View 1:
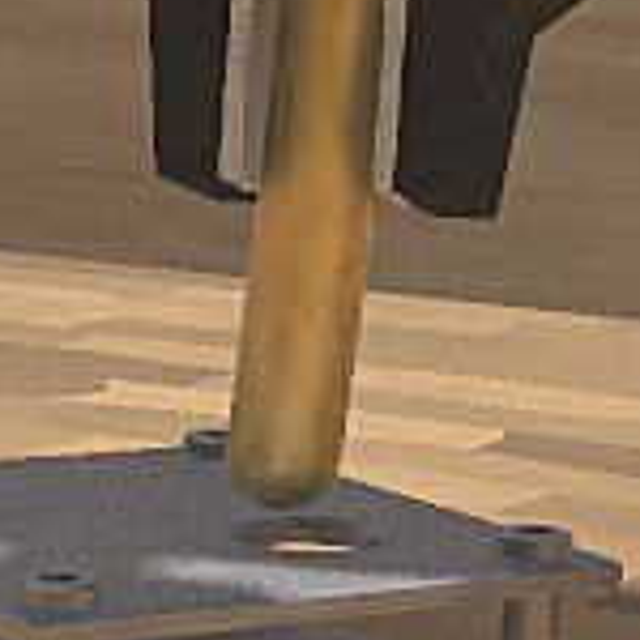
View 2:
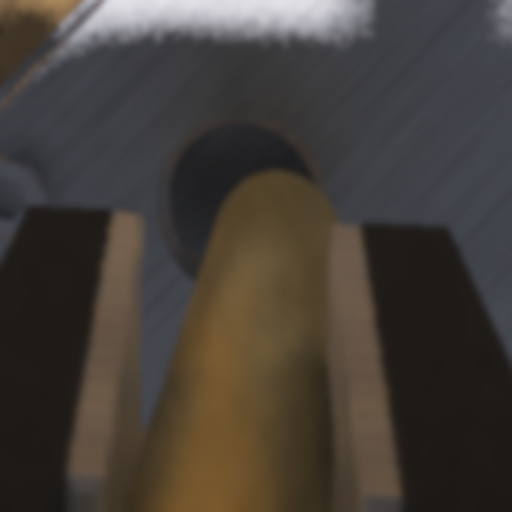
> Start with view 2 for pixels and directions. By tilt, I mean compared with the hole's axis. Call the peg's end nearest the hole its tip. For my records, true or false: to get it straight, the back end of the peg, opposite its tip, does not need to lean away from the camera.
False
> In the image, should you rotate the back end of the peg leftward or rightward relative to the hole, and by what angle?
Rightward, 6°
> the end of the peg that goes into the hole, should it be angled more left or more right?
left
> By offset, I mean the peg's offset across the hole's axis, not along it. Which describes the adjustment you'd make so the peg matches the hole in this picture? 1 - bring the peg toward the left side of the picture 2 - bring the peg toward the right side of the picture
1
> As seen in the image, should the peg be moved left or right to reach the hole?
Left
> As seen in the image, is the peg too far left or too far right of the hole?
Too far right
